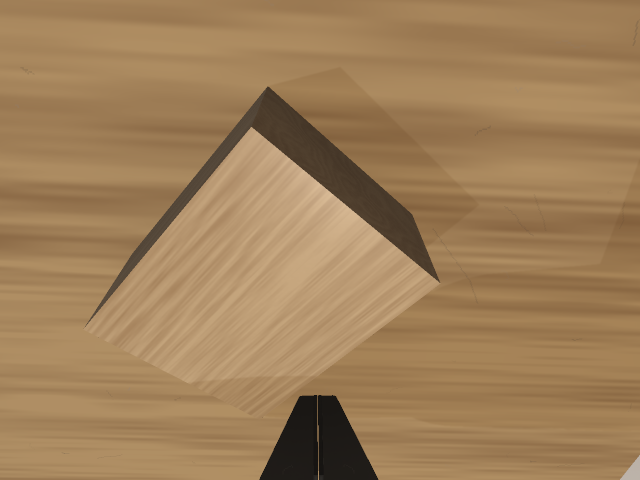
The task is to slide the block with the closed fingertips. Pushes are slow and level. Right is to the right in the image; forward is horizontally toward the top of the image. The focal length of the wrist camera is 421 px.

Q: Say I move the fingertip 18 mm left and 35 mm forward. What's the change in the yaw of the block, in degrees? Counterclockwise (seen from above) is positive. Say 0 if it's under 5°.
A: -22

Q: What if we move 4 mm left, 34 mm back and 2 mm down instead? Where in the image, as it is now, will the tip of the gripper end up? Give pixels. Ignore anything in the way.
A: (307, 452)

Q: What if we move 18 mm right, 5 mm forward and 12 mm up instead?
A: (380, 421)
